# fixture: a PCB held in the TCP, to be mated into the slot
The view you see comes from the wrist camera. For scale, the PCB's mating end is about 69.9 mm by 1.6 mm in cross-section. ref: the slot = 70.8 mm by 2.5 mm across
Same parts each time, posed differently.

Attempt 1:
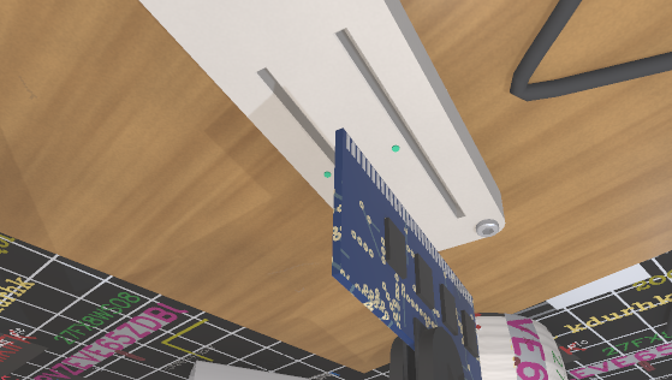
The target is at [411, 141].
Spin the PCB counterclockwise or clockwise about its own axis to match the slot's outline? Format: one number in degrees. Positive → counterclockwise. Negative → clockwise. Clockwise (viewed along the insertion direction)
0
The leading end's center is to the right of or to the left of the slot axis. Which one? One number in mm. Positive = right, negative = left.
0.0
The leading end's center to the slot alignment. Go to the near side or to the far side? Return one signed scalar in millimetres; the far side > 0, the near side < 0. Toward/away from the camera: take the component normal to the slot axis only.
0.0
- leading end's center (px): [417, 229]

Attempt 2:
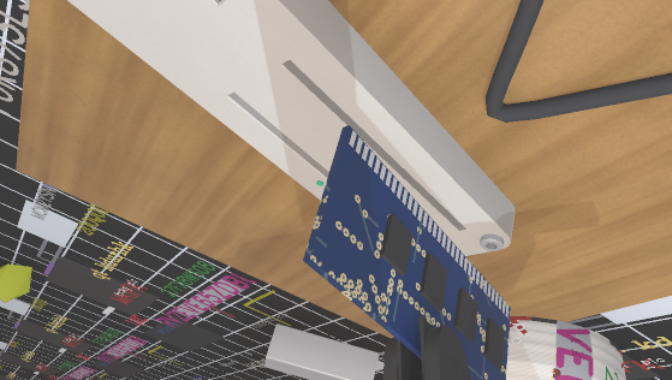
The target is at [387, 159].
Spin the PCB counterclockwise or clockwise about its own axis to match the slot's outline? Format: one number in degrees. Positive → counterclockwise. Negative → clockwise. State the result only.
3
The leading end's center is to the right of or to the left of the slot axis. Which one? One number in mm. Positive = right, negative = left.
16.2
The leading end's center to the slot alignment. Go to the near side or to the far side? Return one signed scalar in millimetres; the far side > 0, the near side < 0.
6.3
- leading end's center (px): [440, 231]

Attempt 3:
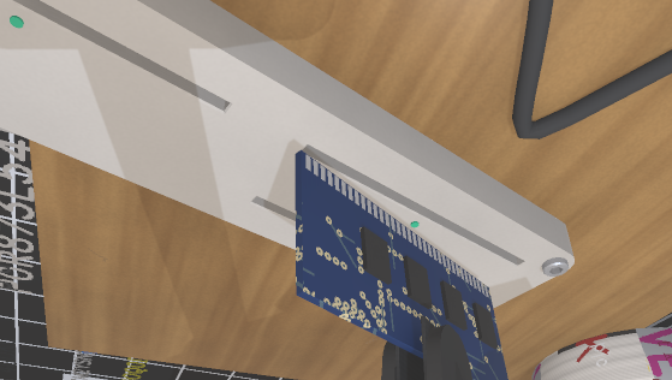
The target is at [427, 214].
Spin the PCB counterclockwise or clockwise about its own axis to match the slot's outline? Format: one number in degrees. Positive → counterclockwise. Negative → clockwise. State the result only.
11
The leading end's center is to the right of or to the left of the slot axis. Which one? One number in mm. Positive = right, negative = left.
-4.8
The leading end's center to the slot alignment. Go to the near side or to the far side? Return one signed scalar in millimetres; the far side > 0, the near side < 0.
3.5
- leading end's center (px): [408, 231]
